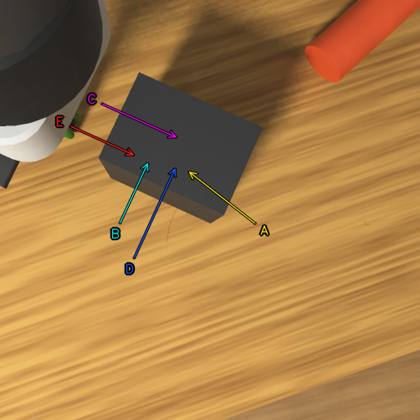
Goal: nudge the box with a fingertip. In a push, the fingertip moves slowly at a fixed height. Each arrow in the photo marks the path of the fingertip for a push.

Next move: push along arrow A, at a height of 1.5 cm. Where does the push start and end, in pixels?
From [255, 223] to [189, 172]

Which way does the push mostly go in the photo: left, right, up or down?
left

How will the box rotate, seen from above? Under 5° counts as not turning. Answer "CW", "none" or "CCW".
none
